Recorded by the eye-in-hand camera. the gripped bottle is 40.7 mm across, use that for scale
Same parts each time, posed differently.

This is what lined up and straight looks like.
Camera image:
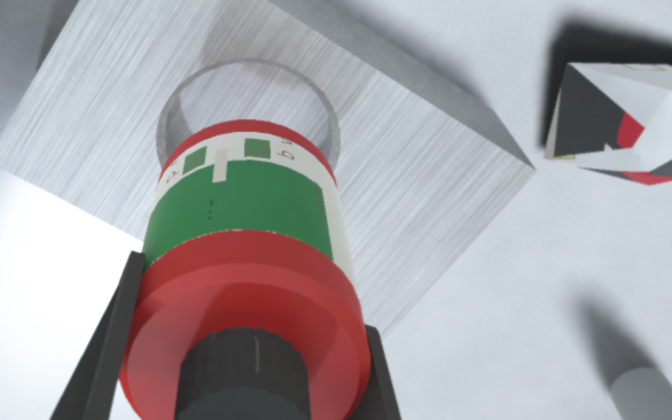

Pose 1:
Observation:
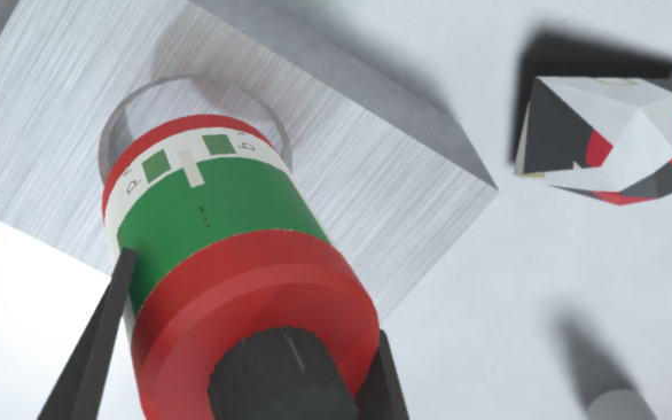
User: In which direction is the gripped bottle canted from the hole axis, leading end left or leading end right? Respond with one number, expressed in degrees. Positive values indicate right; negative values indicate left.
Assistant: -18
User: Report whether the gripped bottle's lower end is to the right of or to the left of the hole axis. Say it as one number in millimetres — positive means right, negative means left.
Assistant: 0.5
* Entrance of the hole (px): [195, 164]
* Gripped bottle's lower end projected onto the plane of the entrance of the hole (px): [198, 154]

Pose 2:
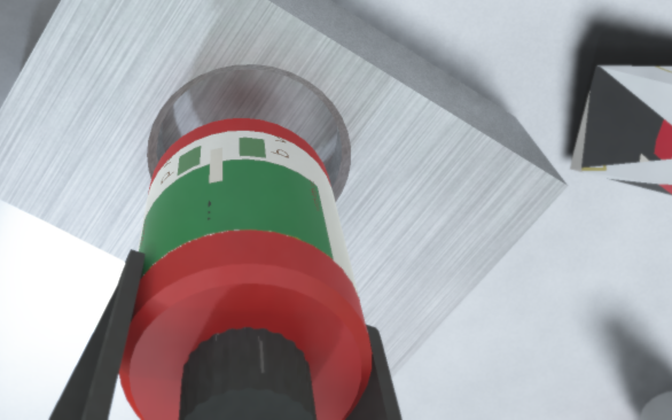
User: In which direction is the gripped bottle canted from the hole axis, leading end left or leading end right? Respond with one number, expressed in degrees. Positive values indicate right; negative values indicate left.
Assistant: -2
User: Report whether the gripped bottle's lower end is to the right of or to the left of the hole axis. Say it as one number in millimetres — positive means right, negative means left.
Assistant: -1.8
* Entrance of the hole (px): [249, 159]
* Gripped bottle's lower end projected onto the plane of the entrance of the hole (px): [240, 176]

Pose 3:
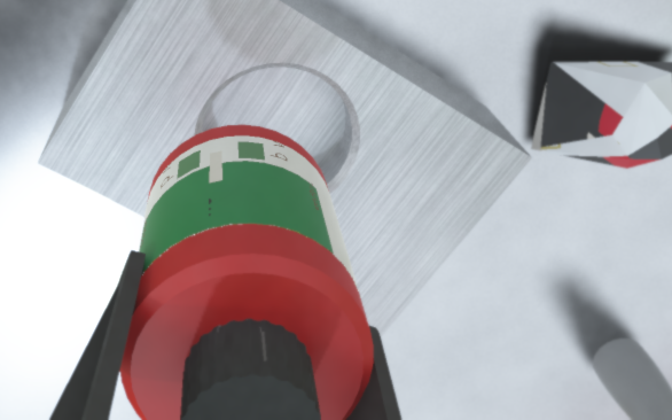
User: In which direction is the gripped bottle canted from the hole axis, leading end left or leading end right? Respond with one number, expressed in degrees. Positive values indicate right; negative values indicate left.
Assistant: 1
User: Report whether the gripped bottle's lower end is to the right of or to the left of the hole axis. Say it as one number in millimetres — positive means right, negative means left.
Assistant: -12.0
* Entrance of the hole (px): [277, 141]
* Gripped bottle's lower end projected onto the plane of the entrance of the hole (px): [232, 123]

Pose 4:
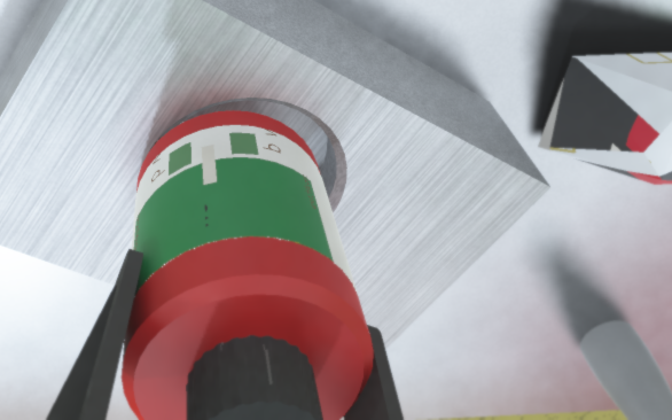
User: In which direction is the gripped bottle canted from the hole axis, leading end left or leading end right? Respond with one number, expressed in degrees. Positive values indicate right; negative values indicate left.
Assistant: 1
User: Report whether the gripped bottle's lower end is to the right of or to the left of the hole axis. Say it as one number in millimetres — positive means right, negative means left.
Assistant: -3.5
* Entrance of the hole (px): [244, 185]
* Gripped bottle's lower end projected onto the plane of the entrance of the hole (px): [228, 179]

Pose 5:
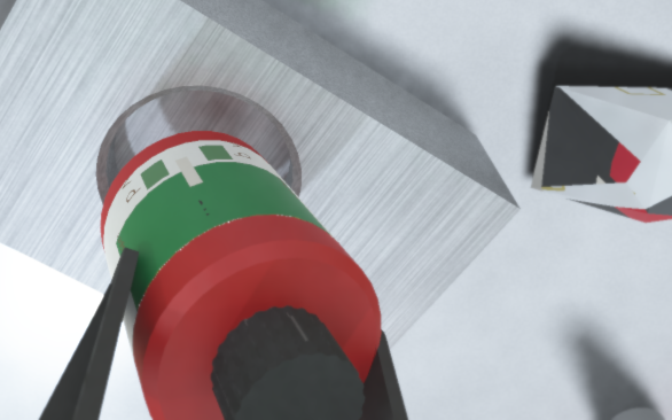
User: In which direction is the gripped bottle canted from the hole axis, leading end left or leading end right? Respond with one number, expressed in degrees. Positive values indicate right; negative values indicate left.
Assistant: -18
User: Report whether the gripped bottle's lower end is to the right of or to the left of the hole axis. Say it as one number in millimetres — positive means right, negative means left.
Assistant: -0.7
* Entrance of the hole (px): [199, 179]
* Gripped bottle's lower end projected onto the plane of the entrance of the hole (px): [193, 194]

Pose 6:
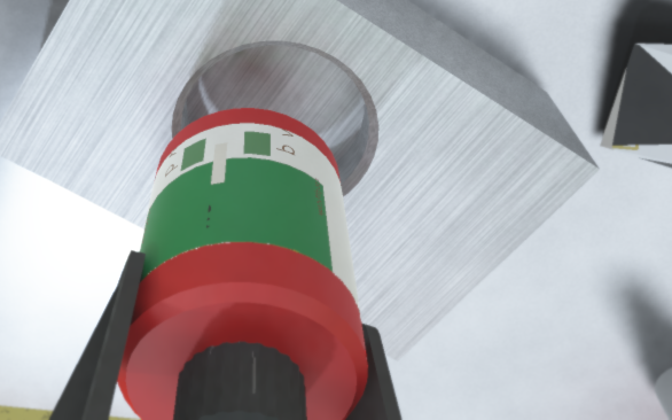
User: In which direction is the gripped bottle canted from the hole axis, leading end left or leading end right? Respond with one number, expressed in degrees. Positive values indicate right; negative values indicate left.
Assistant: -1
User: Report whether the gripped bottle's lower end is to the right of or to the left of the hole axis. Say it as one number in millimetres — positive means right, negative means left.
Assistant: -5.6
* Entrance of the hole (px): [274, 135]
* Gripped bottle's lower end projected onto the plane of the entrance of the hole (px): [249, 158]

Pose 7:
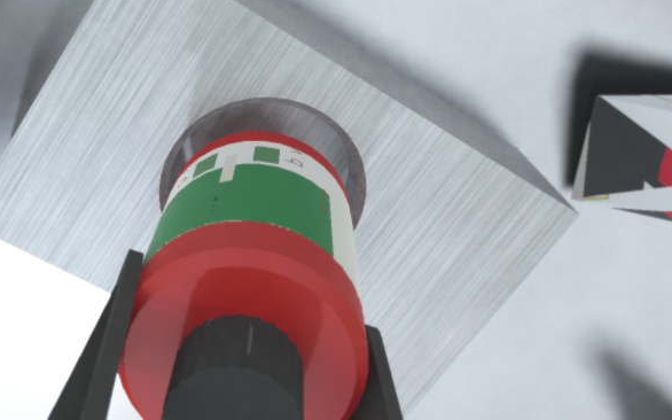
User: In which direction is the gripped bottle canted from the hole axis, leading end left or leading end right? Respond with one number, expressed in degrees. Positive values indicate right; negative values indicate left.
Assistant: 7
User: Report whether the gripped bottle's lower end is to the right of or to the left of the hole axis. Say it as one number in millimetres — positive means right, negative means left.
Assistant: -1.3
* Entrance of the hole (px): [263, 194]
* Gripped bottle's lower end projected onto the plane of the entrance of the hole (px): [259, 205]
